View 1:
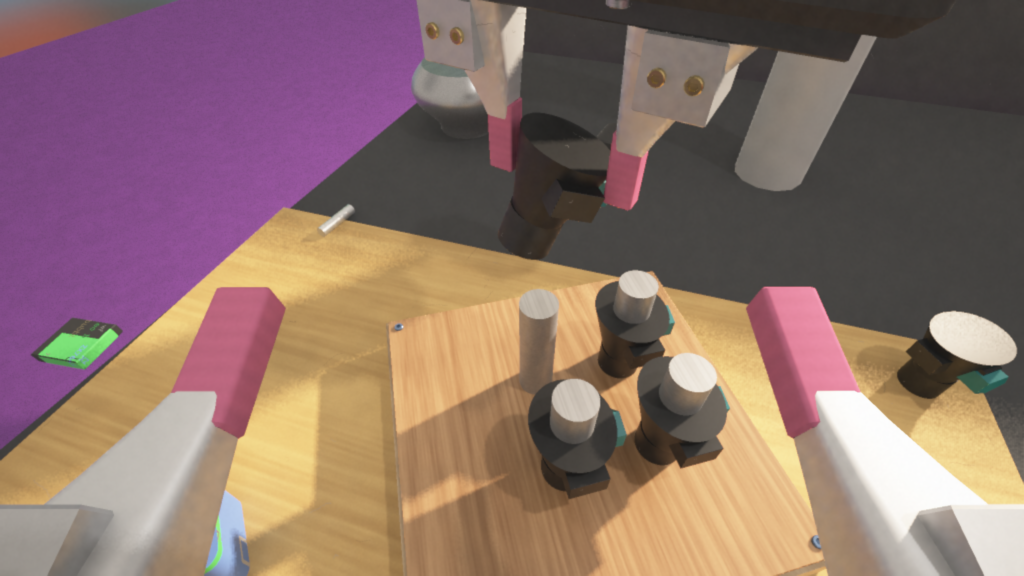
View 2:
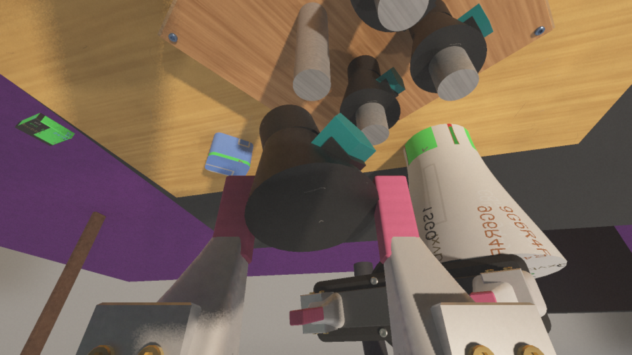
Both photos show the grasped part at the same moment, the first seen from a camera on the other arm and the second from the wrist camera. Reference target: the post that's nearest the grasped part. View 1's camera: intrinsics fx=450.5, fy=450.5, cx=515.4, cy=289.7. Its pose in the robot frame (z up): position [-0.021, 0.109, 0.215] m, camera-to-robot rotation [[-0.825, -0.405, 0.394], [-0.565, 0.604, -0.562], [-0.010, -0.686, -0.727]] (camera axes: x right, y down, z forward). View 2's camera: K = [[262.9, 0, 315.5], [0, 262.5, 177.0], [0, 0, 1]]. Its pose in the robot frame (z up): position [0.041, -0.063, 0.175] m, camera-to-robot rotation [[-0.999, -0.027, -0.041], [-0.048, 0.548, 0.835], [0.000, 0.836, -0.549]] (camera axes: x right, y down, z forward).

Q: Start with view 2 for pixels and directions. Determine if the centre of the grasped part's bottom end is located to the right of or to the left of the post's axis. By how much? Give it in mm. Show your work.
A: Leading end at [287, 130], post at [311, 86]
Gap along the axis ≈ 26.8 mm
Pushed straight on, it lands at [291, 82]
Its miss has a component of 20.6 px to the left
Scale that way ≈ 2.43 px/mm
Offset = 20.6 / 2.43 = 8.5 mm
Final answer: 8.5 mm left

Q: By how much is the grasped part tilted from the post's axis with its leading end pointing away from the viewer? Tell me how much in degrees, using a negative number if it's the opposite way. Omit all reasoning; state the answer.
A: 15

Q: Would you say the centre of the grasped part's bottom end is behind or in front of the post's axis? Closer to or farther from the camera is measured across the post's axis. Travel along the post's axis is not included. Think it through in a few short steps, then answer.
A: View 2: leading end at [287, 130], post at [311, 86]
View 1: leading end at [523, 241], post at [539, 303]
Let g be the gap along the axis, d the offset away from view 2's camera, and s the offset to the right in view 2
s ≈ -8.5 mm
In view 2 it looks 14.9 mm out along the axis: 0.61 g + 0.79 d + 0.05 s = 14.9
In view 1 it looks 22.0 mm out along the axis: 0.66 g - 0.63 d - 0.4 s = 22.0
Solving: g = 26.9 mm, d = -1.4 mm
Final answer: in front
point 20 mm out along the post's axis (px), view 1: [540, 266]
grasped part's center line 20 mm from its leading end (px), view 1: [544, 195]
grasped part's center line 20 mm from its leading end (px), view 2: [299, 164]
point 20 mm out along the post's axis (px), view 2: [311, 120]
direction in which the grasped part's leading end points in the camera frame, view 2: [-0.26, -0.65, 0.71]
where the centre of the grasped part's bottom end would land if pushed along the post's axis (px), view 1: [523, 292]

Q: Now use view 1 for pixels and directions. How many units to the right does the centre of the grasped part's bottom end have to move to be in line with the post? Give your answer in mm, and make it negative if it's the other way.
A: 6.3
